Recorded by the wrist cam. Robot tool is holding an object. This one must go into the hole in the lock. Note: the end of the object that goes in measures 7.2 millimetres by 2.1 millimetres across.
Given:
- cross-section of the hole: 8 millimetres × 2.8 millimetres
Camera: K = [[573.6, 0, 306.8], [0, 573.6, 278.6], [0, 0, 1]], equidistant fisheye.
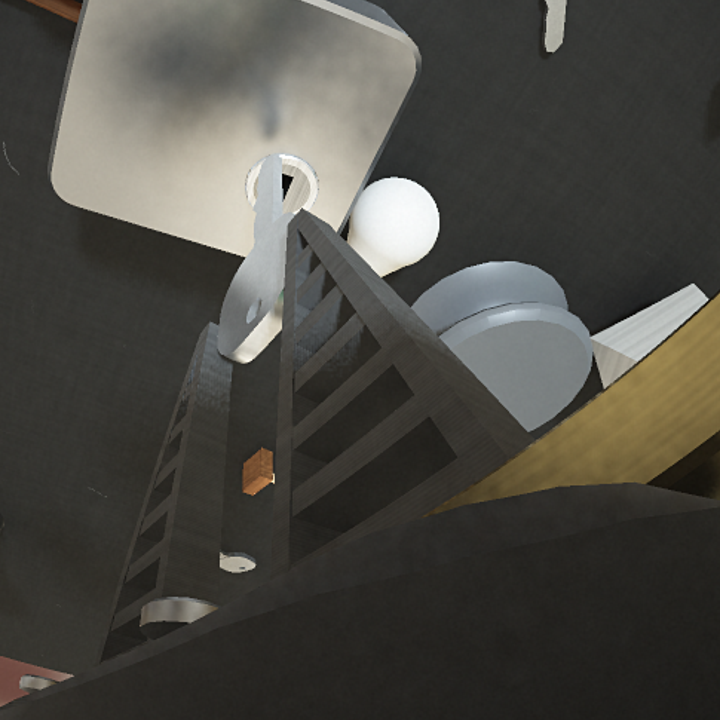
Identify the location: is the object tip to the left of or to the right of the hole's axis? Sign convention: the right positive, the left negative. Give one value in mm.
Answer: -3.0

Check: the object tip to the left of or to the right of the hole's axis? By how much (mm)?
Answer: left, 3.0 mm

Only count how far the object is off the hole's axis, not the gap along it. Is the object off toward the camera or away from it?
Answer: toward

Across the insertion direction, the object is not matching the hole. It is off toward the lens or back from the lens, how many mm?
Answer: Toward the lens, 9.4 mm.

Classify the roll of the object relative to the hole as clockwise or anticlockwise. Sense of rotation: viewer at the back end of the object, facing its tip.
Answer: clockwise

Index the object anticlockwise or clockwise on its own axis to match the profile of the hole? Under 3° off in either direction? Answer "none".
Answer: anticlockwise
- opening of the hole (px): (281, 189)
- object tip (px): (268, 162)
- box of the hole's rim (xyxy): [270, 173, 293, 205]
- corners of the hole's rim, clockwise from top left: (282, 173), (293, 177), (281, 205), (270, 202)
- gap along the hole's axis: 5.5 mm
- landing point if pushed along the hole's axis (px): (269, 152)
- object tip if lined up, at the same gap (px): (282, 201)
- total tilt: 0°
